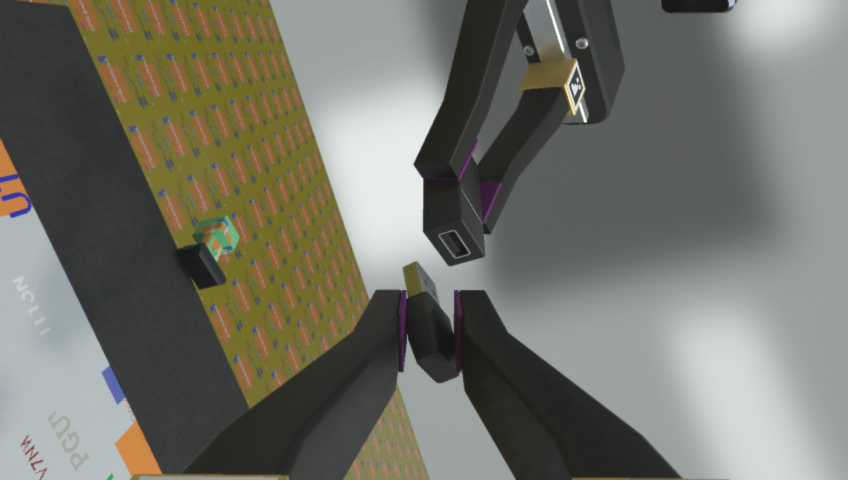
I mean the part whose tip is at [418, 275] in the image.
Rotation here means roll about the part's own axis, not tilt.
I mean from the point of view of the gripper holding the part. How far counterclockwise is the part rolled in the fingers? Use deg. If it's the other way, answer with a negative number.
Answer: 25.2
